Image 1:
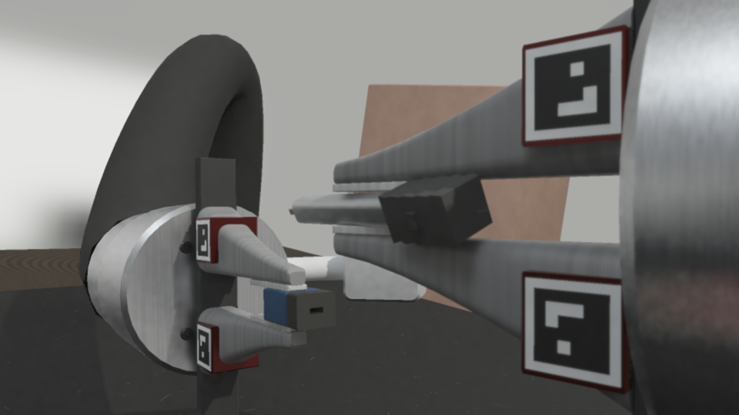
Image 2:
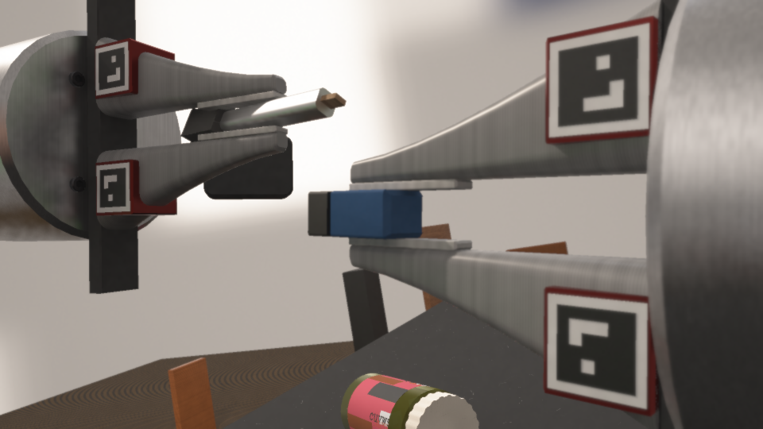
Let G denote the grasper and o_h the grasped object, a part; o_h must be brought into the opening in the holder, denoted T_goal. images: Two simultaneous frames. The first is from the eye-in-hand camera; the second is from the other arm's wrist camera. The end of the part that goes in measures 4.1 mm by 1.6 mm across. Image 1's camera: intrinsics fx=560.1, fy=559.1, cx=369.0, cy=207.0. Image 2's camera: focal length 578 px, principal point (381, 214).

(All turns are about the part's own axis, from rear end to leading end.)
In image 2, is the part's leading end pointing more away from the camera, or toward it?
toward
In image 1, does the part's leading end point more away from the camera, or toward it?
away
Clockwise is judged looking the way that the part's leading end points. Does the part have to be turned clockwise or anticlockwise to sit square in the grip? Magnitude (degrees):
23° clockwise
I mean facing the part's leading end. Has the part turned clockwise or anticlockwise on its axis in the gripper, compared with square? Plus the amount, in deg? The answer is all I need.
23° clockwise
